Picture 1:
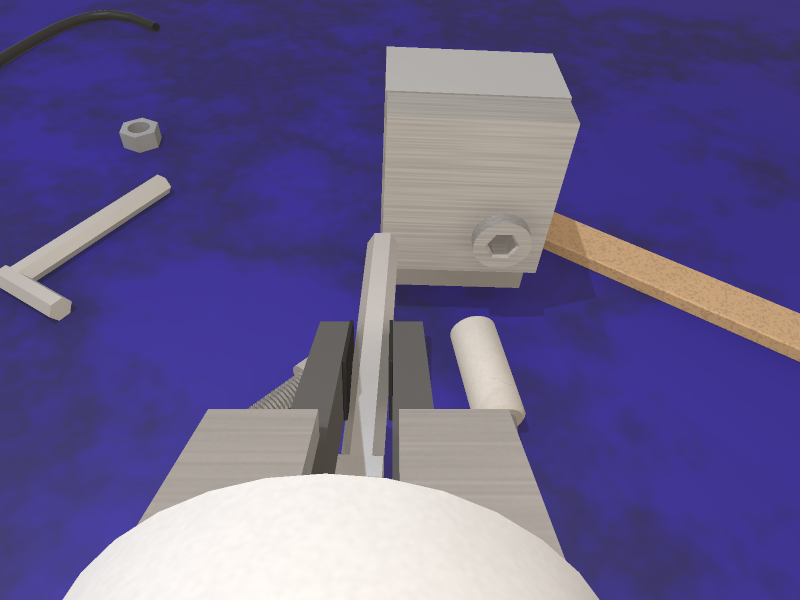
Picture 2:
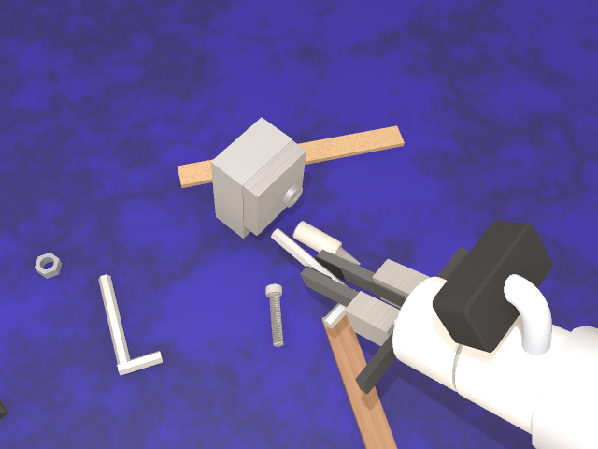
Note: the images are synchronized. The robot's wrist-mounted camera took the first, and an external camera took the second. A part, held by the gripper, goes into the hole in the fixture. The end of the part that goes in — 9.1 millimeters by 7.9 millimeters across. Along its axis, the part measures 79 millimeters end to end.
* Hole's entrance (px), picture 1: [502, 246]
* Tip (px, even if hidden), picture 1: [383, 242]
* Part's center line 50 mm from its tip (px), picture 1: [369, 379]
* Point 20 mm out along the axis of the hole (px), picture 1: [511, 290]
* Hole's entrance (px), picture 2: [295, 197]
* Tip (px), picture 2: [274, 232]
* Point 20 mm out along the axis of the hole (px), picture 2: [315, 212]
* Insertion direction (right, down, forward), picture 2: [-0.77, -0.58, 0.27]
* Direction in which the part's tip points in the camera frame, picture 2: [-0.74, -0.61, 0.29]
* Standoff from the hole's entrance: 12 mm
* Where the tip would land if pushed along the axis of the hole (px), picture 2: [262, 223]
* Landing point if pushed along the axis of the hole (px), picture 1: [383, 216]
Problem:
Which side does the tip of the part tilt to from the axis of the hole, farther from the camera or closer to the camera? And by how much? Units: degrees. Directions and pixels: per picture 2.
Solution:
Farther, 2°
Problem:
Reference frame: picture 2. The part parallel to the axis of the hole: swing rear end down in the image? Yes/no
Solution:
No
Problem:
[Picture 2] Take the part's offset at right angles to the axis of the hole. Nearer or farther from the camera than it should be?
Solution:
nearer
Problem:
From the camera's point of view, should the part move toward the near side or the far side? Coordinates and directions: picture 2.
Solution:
Toward the far side.
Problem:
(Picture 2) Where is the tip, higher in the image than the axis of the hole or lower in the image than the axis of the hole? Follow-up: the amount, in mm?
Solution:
Lower, 30 mm
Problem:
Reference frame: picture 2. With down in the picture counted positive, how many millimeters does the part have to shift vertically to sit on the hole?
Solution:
-30 mm
